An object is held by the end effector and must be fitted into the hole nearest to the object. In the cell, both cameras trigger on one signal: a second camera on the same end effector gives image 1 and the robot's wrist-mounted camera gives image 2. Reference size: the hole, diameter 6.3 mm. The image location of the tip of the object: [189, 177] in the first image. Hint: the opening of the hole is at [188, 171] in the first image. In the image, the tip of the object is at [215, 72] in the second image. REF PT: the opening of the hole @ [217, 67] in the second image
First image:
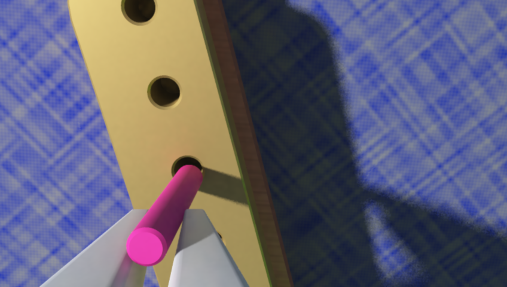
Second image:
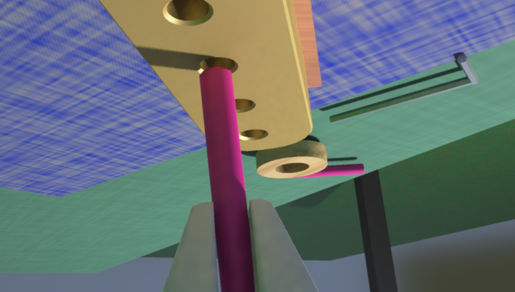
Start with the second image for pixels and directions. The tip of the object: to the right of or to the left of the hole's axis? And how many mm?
0 mm

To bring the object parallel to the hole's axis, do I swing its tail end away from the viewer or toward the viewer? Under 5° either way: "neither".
toward

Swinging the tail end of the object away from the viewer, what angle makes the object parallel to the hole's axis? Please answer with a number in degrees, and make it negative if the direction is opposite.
-6

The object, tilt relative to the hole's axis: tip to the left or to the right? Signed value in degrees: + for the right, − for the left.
-3

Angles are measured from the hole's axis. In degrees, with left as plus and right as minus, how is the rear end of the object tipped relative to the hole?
-3°

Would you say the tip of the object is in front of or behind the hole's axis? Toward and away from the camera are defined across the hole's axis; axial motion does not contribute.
in front

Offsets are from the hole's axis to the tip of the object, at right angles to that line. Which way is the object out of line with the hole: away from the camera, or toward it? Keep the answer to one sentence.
It is out of line toward the camera.
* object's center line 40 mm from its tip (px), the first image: [149, 242]
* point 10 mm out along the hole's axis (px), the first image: [183, 187]
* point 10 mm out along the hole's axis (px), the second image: [220, 119]
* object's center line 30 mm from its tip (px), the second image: [234, 245]
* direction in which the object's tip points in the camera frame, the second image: [-0.12, -0.97, 0.22]
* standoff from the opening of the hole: 1 mm
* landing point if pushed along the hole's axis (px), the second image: [214, 65]
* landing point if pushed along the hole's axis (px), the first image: [190, 175]
